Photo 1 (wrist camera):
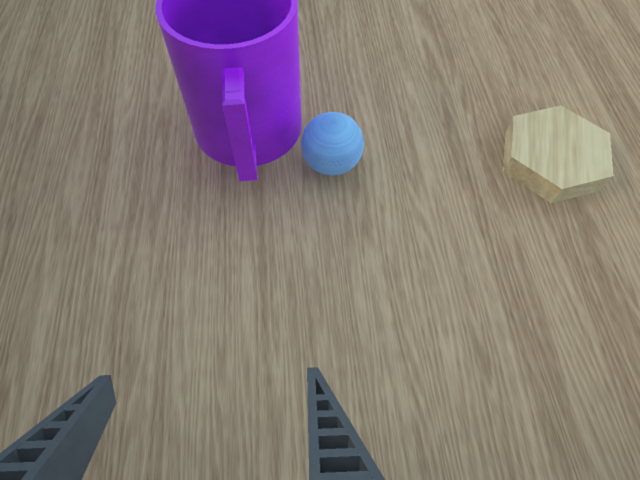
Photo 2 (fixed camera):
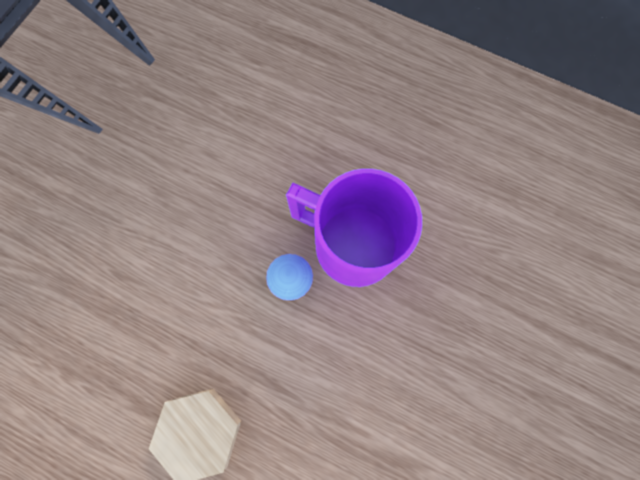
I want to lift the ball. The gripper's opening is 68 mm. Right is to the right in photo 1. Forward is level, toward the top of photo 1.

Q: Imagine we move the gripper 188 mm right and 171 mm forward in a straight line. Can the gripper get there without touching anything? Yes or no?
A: Yes
